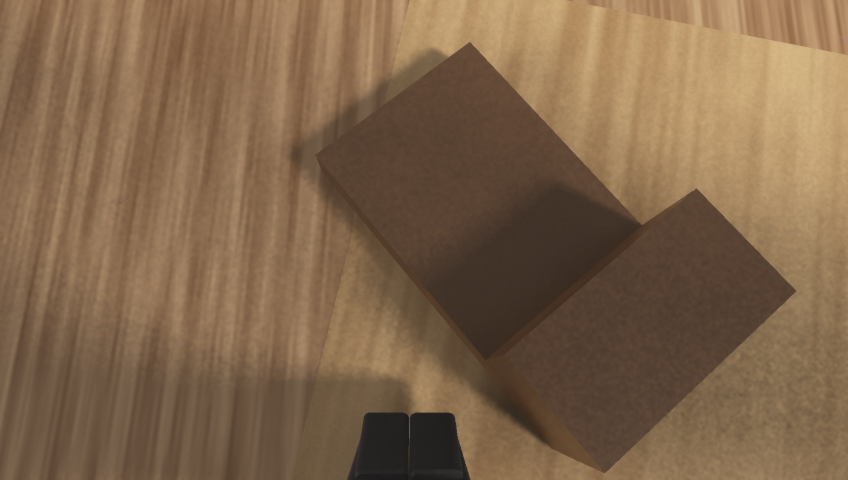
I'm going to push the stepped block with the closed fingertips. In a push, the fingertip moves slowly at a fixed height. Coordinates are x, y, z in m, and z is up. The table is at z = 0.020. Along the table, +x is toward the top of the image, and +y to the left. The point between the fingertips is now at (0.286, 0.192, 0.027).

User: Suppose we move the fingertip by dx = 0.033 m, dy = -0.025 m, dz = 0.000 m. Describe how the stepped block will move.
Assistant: It slides along with almost no turn.

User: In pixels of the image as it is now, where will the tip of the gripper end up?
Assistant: (516, 314)

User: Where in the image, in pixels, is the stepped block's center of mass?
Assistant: (550, 269)

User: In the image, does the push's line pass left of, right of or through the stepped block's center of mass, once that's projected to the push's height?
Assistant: Through it

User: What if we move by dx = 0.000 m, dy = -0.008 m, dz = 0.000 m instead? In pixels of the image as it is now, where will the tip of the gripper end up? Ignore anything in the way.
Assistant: (445, 462)

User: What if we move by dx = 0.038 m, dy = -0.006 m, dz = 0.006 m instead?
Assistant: (436, 284)
